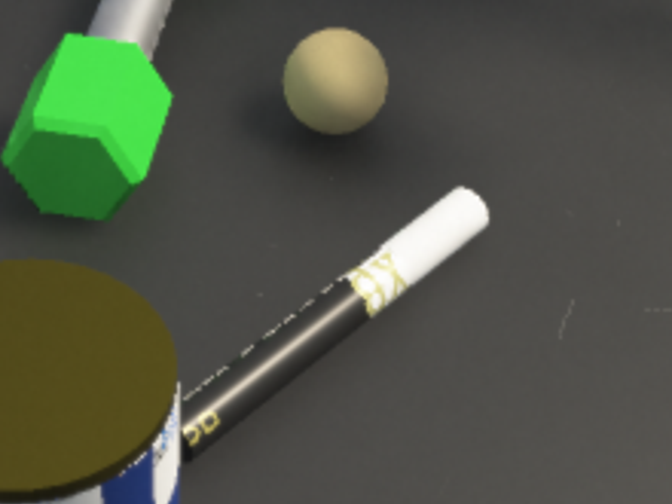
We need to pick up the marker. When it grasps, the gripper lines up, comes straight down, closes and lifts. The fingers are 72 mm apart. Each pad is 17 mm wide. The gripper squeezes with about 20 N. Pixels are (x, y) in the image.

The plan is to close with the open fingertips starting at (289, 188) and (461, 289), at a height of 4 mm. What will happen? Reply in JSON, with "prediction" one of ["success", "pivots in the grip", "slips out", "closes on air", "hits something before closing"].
{"prediction": "success"}
